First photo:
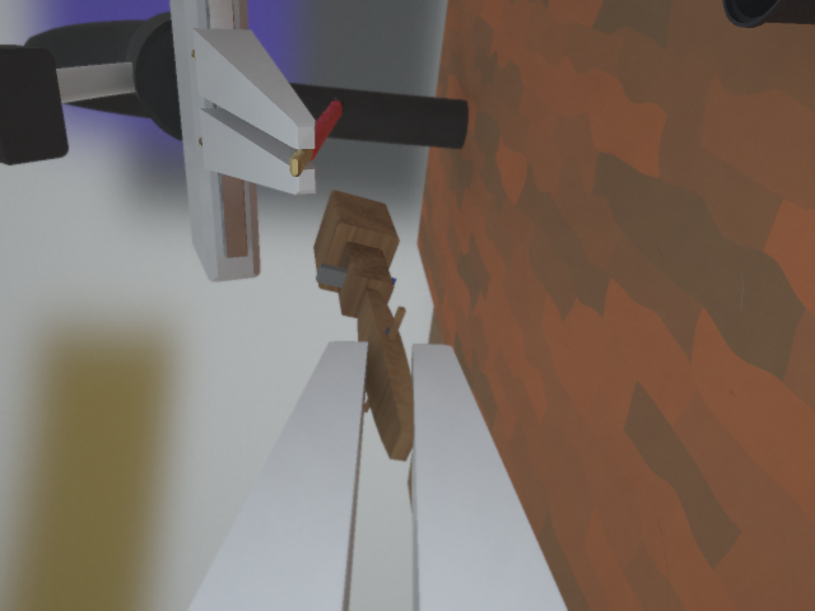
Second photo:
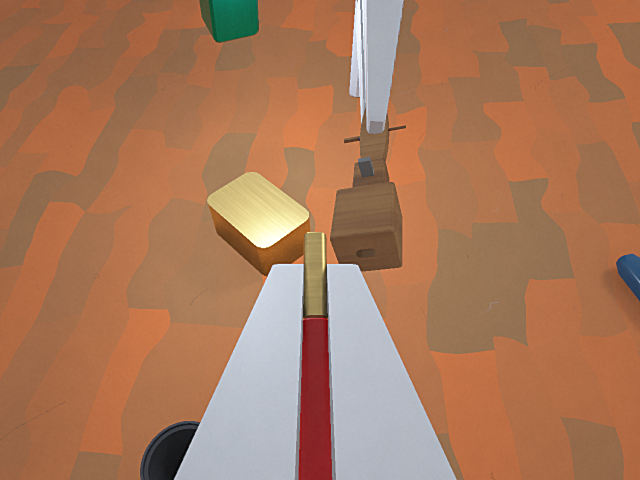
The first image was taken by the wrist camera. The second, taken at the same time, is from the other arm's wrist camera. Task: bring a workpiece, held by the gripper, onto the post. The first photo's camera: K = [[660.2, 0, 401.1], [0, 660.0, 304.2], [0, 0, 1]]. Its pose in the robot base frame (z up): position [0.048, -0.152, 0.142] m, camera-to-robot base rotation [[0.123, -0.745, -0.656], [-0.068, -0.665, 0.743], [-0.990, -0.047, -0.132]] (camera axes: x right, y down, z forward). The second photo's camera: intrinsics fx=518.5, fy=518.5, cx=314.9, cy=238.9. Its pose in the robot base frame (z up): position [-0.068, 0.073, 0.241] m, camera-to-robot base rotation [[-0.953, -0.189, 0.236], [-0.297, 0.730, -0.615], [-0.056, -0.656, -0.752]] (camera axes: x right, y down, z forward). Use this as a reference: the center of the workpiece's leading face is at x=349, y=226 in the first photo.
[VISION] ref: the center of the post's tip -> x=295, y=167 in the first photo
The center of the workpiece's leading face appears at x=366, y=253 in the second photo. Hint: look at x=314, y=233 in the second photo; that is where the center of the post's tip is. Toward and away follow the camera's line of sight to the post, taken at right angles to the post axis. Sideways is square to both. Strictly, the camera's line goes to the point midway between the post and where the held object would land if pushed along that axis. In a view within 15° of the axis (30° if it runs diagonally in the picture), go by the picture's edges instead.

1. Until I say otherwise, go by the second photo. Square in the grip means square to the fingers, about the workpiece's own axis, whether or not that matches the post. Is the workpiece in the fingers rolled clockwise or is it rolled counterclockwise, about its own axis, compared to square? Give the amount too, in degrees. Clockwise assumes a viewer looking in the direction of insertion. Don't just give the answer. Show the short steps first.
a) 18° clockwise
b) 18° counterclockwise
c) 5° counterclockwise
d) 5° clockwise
Across its leading end, its midline runs from x=335, y=256 to x=398, y=249
Square in the fingers, that would run from x=334, y=249 to x=398, y=256
So it's rolled about 18° clockwise
Answer: a
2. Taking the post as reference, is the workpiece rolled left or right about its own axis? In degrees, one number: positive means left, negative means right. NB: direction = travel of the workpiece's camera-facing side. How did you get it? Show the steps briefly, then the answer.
Across its leading end, its midline runs from x=335, y=256 to x=398, y=249
Matched to the post, that would run from x=334, y=250 to x=398, y=256
So it's rolled about 17° left
Answer: 17
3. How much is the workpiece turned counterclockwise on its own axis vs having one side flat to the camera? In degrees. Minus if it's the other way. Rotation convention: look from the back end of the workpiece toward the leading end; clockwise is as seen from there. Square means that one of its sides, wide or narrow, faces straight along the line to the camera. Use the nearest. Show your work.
Across its leading end, its midline runs from x=335, y=256 to x=398, y=249
Square to the camera, that would run from x=334, y=250 to x=398, y=255
So it's rolled about 15° clockwise
Answer: -15
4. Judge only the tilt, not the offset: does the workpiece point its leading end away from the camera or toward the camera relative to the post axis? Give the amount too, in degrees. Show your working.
Leading end at x=366, y=253
50 mm back along its center line: x=373, y=146
If it were straight, that would be at x=356, y=123
The difference has a component of 21.0 px away from the camera
At about 2.23 px/mm, that's 21.0 / 2.23 = 9.4 mm
Its back end leans asin(9.4 / 50) = 11° that way, so its leading end points toward the camera
Answer: 11° toward
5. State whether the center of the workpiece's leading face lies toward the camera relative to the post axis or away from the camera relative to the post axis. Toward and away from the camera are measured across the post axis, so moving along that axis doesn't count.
away
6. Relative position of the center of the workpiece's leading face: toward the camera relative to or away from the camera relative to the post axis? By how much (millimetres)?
14.8 mm away
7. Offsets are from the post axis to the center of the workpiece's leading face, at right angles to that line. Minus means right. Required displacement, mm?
12.8 mm
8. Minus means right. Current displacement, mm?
-12.8 mm
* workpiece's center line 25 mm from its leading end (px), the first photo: x=361, y=274
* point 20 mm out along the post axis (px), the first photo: x=281, y=186
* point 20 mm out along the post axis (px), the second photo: x=314, y=172
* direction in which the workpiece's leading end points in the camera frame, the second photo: [-0.12, 0.70, -0.71]
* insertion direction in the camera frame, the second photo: [0.01, 0.82, -0.57]
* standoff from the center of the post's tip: 3.5 mm
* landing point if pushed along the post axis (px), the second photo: x=367, y=264
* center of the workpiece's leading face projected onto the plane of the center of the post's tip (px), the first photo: x=350, y=222
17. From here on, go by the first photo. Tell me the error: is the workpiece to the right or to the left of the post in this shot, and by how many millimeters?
To the right, 18.3 millimeters
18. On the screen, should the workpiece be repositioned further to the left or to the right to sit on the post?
It should be repositioned further to the left.
